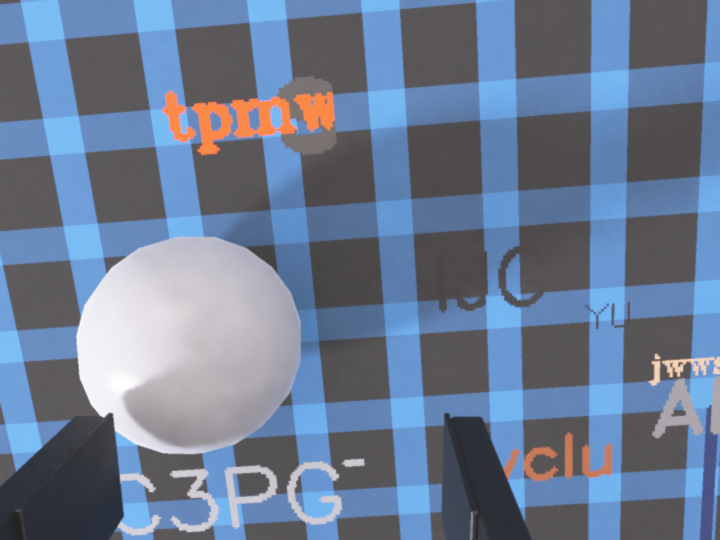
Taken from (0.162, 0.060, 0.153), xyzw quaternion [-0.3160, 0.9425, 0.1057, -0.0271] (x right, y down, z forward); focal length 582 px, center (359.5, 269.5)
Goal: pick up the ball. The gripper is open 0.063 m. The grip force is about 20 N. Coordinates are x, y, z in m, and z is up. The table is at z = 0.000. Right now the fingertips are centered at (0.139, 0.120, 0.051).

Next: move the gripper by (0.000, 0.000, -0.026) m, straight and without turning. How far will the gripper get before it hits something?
About 0.004 m

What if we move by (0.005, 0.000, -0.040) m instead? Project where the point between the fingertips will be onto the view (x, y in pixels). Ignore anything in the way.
(289, 372)

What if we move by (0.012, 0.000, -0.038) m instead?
(265, 358)

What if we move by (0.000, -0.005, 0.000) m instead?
(295, 447)

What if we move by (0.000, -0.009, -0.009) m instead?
(312, 409)

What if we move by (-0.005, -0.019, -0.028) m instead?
(360, 354)

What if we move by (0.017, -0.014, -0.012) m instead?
(263, 339)

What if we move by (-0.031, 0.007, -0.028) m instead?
(381, 492)
